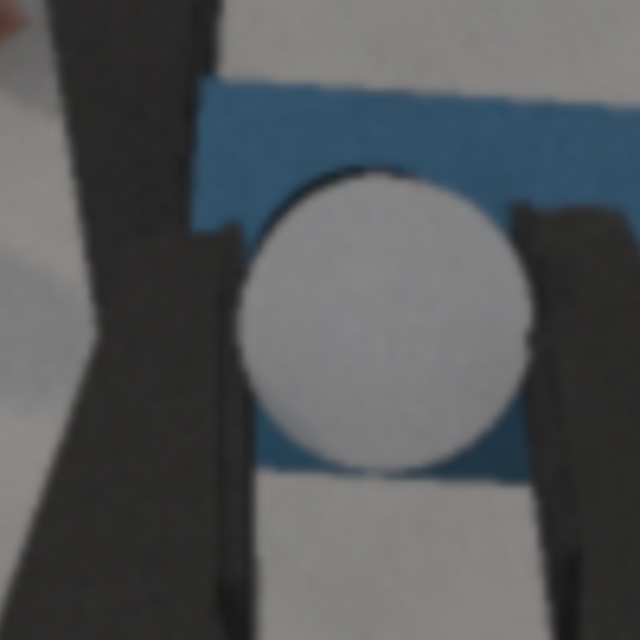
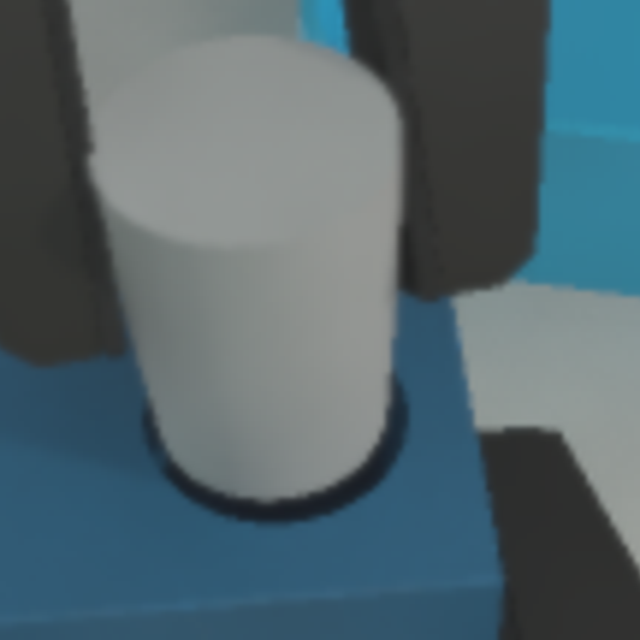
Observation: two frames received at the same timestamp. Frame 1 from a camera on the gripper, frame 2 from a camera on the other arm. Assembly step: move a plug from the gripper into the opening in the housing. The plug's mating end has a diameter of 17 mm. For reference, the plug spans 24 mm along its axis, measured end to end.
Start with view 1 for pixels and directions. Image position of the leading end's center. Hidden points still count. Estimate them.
(370, 286)
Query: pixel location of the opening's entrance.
(367, 286)
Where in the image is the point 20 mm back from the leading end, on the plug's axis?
(383, 316)
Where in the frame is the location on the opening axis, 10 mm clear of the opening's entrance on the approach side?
(368, 293)
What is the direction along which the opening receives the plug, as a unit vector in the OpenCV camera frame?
[-0.06, 0.07, 1.00]
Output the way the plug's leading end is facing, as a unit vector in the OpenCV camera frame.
[-0.10, 0.03, 0.99]
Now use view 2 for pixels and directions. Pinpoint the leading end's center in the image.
(272, 409)
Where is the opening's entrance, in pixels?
(275, 414)
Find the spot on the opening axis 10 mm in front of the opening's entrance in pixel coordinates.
(272, 316)
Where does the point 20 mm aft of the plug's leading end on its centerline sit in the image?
(249, 190)
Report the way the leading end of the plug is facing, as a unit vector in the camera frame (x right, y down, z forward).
[0.06, 0.69, 0.72]
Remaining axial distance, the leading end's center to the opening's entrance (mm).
0.6 mm
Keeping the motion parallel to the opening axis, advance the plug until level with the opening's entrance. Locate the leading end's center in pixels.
(272, 415)
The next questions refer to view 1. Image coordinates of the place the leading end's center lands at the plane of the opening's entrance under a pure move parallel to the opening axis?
(370, 286)
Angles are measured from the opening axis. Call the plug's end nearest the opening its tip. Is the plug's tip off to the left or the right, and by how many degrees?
The left, 2°
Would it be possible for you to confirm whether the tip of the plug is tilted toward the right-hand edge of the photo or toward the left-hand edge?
It is tilted toward the left-hand edge.
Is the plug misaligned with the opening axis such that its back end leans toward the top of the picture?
No
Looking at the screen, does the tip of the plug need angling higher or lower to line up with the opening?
Lower
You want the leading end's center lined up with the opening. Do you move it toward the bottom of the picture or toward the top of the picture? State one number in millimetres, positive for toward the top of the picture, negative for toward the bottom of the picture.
0.0
